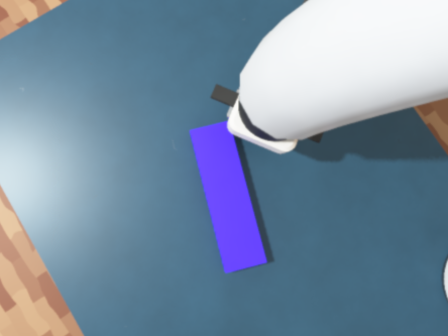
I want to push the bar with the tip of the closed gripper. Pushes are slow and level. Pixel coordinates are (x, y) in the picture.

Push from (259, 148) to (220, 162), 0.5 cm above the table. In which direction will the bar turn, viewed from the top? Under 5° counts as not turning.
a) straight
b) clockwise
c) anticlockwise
c

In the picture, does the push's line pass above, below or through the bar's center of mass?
Above it

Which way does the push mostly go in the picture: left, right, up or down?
left
